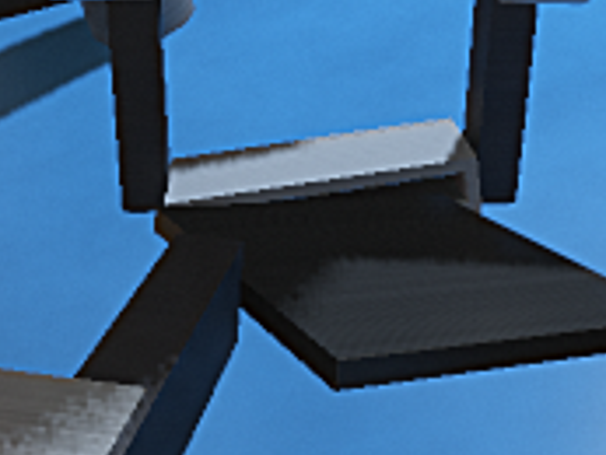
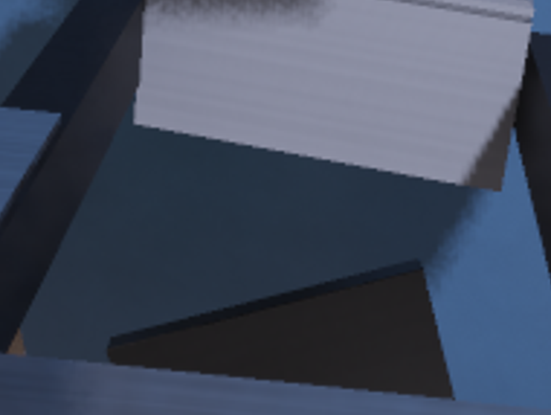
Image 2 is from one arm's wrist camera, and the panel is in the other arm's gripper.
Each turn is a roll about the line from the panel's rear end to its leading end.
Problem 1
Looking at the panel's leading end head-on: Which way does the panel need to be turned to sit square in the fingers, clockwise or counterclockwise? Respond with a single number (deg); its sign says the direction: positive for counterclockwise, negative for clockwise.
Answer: 2

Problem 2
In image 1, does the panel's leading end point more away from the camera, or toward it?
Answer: away
